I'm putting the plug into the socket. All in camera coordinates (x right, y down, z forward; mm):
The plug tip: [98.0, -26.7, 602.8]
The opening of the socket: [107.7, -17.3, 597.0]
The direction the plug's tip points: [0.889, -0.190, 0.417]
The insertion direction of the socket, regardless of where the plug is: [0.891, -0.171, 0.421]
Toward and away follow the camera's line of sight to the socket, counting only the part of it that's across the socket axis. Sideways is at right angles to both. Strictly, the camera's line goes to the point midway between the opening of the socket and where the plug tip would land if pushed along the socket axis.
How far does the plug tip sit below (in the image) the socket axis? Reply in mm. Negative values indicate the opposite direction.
-11.0
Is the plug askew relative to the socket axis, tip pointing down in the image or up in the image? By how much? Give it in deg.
Up, 1.1°
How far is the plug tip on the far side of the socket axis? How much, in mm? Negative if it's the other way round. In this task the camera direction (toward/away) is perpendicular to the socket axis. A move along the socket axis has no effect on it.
8.6
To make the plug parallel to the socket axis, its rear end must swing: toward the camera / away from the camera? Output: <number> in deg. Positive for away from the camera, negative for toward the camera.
-0.3
